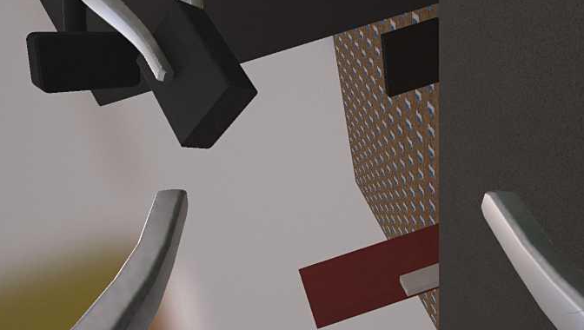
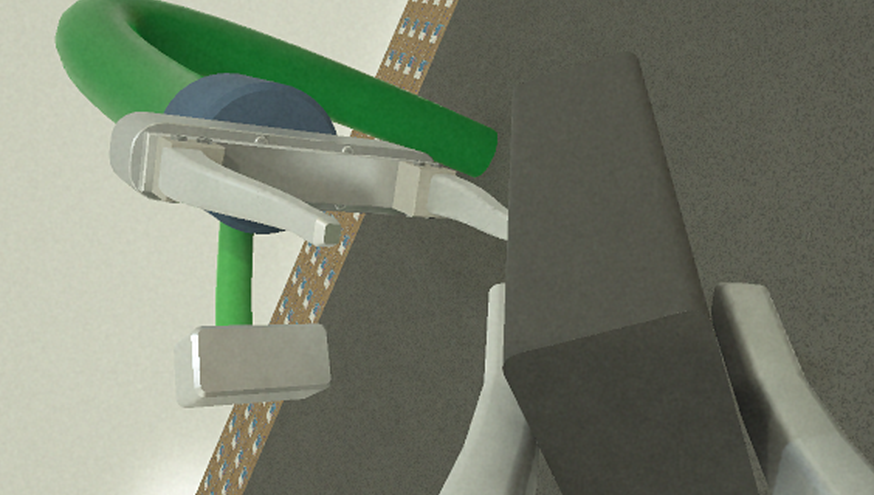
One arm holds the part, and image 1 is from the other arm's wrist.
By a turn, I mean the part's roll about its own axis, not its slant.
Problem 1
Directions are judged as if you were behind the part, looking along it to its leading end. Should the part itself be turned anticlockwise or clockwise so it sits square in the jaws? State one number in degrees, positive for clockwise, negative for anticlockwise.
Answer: 19
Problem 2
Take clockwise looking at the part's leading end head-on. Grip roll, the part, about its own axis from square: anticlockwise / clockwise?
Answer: clockwise
